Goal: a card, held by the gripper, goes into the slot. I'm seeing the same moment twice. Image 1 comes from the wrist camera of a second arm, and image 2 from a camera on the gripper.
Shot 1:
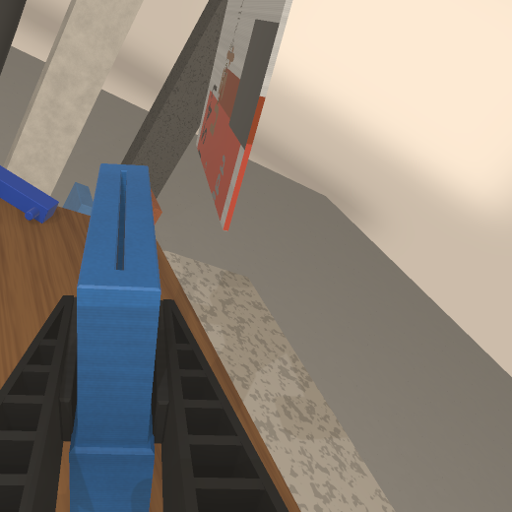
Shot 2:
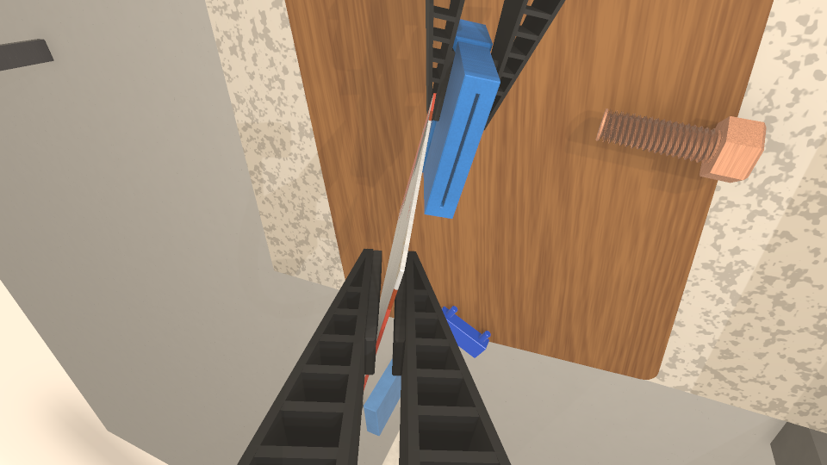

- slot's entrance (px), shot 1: (122, 208)
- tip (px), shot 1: (208, 178)
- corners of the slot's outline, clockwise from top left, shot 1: (121, 171), (126, 172), (124, 266), (116, 266)
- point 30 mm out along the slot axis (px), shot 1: (128, 60)
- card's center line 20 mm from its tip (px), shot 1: (232, 78)
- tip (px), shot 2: (416, 157)
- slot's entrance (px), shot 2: (457, 156)
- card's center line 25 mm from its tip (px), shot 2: (408, 195)
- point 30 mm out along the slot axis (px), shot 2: (463, 202)
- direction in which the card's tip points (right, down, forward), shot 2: [0.11, -0.65, 0.75]
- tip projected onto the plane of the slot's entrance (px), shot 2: (416, 146)
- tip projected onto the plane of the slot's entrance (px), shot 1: (203, 214)
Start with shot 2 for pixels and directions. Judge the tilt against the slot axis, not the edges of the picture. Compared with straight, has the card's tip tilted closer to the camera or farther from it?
Farther from the camera.
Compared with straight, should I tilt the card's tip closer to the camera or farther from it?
Closer to the camera.
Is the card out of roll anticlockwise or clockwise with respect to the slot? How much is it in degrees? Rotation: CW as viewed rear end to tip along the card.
clockwise, 2.0°
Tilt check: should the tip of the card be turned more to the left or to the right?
left
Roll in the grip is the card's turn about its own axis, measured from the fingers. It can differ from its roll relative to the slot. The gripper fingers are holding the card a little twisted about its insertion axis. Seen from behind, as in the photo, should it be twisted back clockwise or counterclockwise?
Counterclockwise
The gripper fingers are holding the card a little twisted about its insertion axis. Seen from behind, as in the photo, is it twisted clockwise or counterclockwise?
Clockwise
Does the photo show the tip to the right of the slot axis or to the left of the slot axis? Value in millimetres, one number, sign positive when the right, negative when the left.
-16.6
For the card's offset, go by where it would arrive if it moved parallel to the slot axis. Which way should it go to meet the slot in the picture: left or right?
Right
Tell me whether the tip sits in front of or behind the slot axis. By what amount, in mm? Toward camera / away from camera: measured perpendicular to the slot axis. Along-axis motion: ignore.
in front, 6.2 mm
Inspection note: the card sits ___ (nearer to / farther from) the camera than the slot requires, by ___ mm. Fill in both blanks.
Nearer to, 6.2 mm
